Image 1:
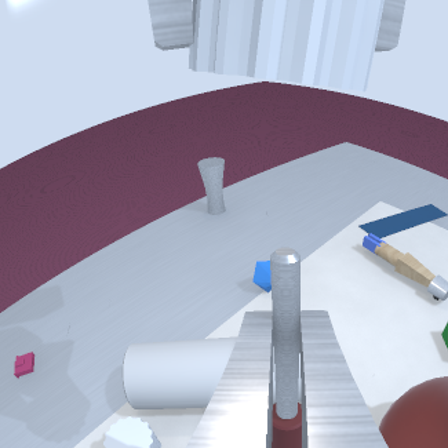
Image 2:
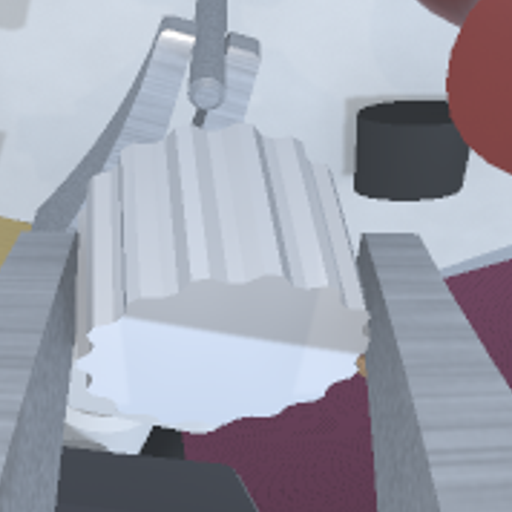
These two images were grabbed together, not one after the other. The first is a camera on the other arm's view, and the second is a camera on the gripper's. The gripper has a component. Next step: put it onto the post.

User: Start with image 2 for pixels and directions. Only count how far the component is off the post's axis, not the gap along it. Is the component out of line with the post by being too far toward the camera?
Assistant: Yes
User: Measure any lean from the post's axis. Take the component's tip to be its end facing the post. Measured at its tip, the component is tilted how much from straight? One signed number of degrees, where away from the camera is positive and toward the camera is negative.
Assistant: -9°
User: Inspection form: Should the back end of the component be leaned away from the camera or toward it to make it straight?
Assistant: The back end should be leaned 9° toward the camera.
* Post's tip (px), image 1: (285, 251)
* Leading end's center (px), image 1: (278, 73)
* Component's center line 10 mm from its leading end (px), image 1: (286, 16)
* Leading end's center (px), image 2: (209, 218)
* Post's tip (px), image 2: (206, 97)
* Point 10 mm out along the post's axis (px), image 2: (204, 136)
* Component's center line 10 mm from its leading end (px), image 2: (218, 294)
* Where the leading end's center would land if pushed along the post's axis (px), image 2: (214, 76)
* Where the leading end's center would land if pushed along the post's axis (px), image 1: (285, 242)
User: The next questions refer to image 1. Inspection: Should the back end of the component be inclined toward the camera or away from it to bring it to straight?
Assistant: The back end should be inclined 7° away from the camera.
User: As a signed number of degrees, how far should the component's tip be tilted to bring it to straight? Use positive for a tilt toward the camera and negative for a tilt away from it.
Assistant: +7°
